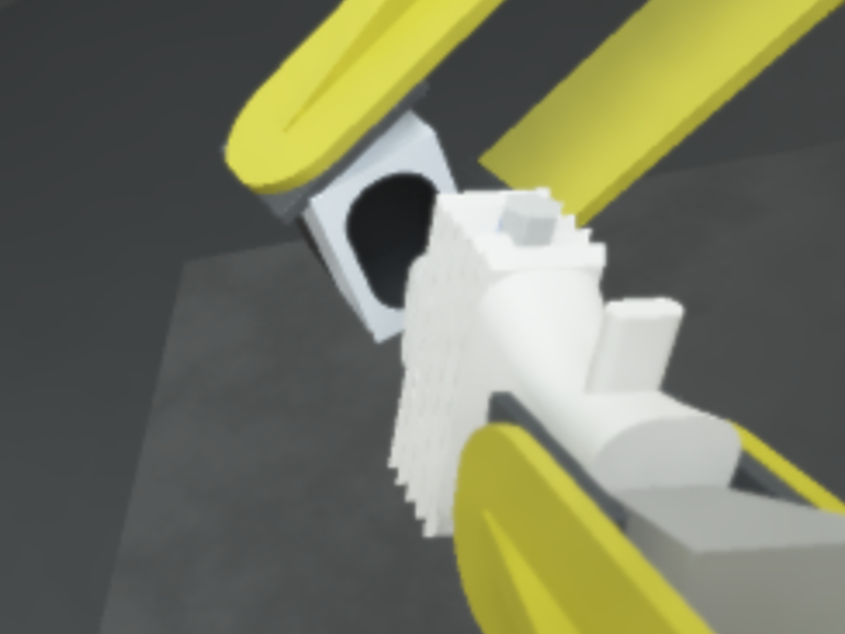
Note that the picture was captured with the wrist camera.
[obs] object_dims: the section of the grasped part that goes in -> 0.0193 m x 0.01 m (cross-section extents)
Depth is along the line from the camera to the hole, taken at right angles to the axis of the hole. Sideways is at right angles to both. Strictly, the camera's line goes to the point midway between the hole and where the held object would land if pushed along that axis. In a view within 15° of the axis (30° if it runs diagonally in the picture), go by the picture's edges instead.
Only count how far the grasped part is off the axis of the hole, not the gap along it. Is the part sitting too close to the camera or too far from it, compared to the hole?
Too far
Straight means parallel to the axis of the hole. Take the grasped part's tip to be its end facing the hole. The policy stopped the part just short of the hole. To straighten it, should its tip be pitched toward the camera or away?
Its tip should be pitched toward the camera.
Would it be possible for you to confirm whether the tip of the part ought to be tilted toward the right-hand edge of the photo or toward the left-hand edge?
It ought to be tilted toward the left-hand edge.
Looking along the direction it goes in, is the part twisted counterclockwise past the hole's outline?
No.
